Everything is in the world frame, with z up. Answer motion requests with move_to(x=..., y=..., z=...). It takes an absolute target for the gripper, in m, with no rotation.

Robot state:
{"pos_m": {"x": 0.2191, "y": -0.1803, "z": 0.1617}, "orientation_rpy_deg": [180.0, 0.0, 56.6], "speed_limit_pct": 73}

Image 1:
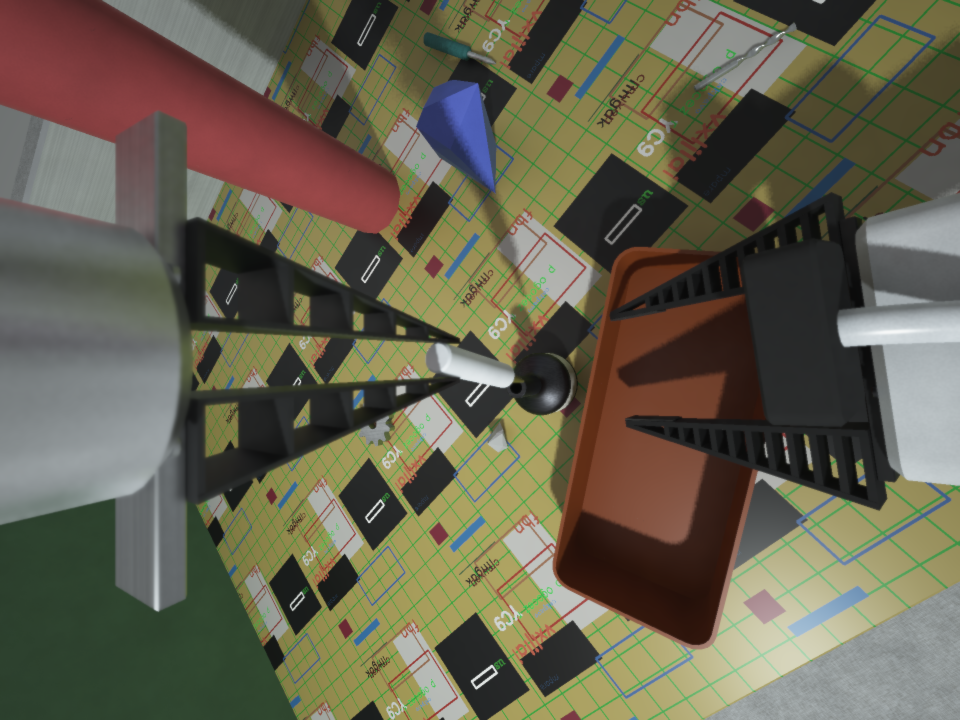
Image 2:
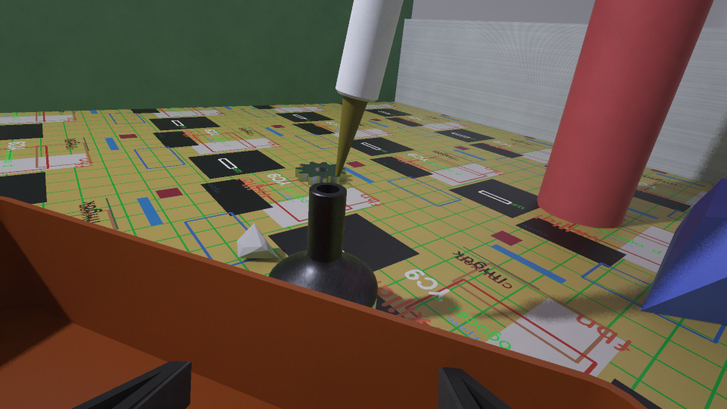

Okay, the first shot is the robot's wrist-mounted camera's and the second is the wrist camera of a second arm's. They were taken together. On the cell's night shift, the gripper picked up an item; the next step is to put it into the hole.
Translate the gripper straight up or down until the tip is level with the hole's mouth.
move_to(x=0.2191, y=-0.1803, z=0.1520)
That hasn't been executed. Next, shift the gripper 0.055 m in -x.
move_to(x=0.1641, y=-0.1803, z=0.1617)
